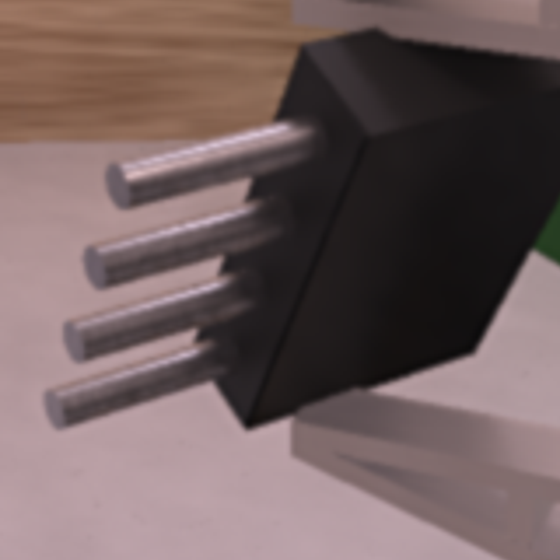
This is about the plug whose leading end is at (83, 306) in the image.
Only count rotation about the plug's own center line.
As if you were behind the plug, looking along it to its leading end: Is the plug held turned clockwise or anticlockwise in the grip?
Anticlockwise
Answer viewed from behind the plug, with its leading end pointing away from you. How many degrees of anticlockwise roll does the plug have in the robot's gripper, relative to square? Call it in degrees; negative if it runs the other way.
27
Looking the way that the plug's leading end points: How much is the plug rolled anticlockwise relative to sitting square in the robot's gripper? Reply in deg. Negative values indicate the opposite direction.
27
